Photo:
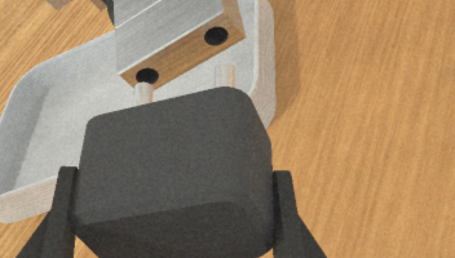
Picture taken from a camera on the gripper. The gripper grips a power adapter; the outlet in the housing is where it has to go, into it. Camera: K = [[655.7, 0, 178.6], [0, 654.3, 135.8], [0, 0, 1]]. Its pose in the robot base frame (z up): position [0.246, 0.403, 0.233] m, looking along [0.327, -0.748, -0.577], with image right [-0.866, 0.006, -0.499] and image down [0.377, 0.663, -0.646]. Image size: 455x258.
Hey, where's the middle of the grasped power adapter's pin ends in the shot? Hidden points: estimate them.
(183,77)
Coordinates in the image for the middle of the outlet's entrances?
(180,56)
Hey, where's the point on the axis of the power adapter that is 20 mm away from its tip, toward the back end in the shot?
(178,150)
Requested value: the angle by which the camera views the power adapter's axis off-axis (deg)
46.4°
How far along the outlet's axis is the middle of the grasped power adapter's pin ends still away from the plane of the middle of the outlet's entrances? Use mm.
7 mm
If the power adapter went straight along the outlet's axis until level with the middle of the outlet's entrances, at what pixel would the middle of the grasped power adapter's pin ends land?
(180,56)
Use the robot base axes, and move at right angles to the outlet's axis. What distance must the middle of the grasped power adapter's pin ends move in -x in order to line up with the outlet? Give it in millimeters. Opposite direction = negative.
0
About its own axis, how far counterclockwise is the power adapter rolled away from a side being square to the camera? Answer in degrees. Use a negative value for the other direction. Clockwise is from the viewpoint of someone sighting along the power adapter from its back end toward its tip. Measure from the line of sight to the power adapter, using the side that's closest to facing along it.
+24.8
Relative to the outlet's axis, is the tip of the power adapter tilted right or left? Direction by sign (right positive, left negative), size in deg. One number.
+9.0
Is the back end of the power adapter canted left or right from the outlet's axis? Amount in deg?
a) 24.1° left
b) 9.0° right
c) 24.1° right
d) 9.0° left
d
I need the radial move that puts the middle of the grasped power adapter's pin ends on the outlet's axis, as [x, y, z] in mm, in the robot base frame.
[0.0, 0.0, -0.3]
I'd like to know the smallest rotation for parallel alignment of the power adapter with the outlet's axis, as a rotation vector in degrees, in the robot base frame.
[-1, 1, 9]
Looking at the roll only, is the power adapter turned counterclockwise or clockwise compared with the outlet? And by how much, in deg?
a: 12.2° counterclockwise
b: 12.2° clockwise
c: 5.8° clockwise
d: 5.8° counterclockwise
b
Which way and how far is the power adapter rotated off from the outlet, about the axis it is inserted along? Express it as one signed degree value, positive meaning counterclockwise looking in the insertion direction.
-12.2°
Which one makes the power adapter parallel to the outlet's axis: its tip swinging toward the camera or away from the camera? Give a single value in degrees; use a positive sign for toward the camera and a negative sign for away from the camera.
-2.5
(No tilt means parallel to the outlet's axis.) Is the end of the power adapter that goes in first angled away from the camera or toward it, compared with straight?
toward
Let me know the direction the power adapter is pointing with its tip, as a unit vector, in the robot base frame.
[-0.14, -0.98, 0.12]
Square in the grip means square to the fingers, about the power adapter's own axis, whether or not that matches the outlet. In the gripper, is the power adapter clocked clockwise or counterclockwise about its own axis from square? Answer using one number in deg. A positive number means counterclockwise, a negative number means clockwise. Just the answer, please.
+23.2
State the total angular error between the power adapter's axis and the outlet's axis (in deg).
9.4°
